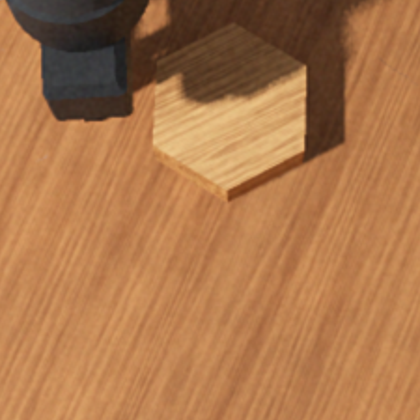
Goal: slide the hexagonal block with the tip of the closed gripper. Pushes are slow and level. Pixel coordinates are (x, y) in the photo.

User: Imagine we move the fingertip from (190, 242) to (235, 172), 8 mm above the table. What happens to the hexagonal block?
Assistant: It slides, and turns counterclockwise by about 15° (seen from above).
